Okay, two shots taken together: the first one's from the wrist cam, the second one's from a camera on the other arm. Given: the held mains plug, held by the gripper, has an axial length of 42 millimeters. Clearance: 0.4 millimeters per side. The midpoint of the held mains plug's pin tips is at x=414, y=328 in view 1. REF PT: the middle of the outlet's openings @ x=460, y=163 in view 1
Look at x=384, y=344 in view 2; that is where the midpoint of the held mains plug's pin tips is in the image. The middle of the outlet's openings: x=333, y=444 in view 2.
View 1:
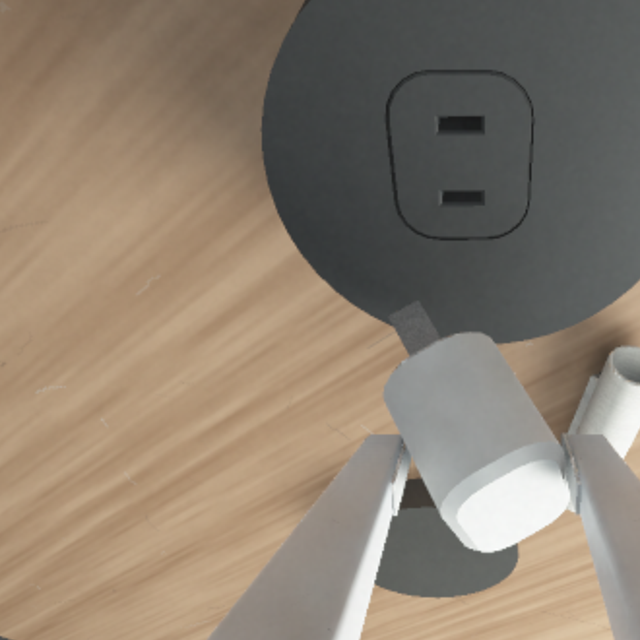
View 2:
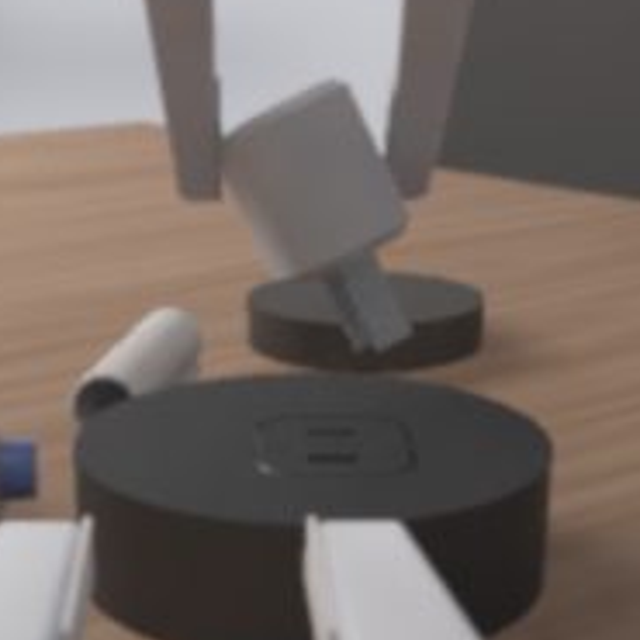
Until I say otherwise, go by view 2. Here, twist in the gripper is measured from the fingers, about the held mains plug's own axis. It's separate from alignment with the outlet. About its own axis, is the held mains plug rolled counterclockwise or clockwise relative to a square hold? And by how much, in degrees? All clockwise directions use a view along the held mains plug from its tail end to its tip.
13° counterclockwise

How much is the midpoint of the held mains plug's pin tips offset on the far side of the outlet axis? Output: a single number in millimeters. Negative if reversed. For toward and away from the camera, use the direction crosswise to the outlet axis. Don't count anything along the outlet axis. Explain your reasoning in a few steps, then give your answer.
View 2: tip at x=384, y=344, outlet at x=333, y=444
View 1: tip at x=414, y=328, outlet at x=460, y=163
Let g be the gap along the axis, d the offset away from view 2's camera, and s the offset to the right in view 2
s ≈ 7.7 mm
In view 2 it looks 16.9 mm out along the axis: 0.95 g + 0.32 d - 0.01 s = 16.9
In view 1 it looks 30.1 mm out along the axis: 0.45 g + 0.89 d + 0.01 s = 30.1
Solving: g = 7.8 mm, d = 29.8 mm
Final answer: +29.8

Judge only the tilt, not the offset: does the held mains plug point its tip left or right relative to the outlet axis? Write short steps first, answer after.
Tip at x=384, y=344
30 mm back along its center line: x=306, y=180
If it were straight, that would be at x=389, y=162
The difference has a component of 83.0 px left
At about 6.19 px/mm, that's 83.0 / 6.19 = 13.4 mm
Its tail end leans asin(13.4 / 30) = 27° that way, so its tip points right
Final answer: right

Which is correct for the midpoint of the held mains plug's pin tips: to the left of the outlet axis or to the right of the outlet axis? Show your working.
Tip at x=384, y=344, outlet at x=333, y=444
Gap along the axis ≈ 7.9 mm
Pushed straight in, it lands at x=383, y=389
Its miss has a component of 48.3 px right
Scale that way ≈ 6.27 px/mm
Offset = 48.3 / 6.27 = 7.7 mm
Final answer: right

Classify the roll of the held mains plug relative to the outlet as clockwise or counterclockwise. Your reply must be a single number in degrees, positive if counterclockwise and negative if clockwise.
+15

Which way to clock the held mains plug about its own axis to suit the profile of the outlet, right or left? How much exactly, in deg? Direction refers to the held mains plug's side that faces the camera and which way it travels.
15° left

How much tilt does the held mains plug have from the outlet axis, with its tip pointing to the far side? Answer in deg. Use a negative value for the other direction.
-7

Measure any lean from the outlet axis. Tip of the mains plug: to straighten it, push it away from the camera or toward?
Away
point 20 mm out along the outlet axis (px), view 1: x=457, y=229
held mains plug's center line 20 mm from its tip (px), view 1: x=457, y=406
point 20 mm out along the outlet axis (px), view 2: x=335, y=315
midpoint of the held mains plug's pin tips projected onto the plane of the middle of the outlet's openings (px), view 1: x=416, y=303

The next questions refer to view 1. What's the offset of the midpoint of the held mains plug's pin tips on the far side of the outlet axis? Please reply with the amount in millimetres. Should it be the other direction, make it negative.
+30.1

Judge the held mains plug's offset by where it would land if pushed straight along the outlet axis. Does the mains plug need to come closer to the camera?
Yes.
